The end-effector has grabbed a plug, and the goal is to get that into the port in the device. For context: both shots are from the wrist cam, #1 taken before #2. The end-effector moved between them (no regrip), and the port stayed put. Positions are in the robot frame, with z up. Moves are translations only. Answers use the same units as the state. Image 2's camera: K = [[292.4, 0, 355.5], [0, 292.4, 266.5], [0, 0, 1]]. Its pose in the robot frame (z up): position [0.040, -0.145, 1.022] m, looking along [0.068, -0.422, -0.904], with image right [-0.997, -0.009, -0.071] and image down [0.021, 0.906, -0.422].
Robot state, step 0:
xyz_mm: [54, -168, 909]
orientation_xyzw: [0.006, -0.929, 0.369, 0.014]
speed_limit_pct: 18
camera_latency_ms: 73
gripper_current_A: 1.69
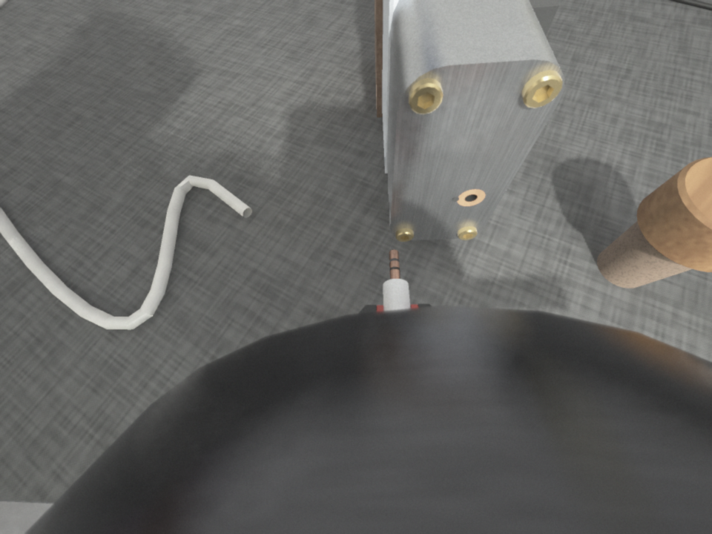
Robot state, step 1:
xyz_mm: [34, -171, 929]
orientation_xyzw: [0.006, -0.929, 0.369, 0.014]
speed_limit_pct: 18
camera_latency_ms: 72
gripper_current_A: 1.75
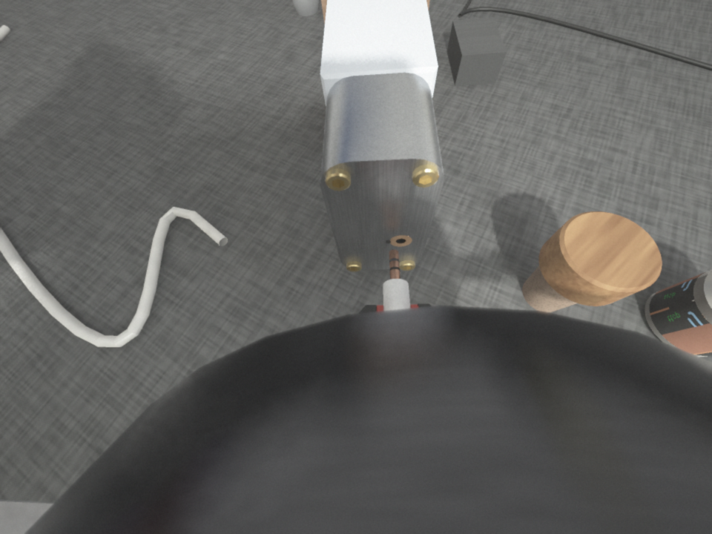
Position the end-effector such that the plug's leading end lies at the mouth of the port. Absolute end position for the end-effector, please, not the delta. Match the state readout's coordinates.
[31, -176, 928]
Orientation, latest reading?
[0.006, -0.929, 0.369, 0.014]
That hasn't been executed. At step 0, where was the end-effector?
[54, -168, 909]
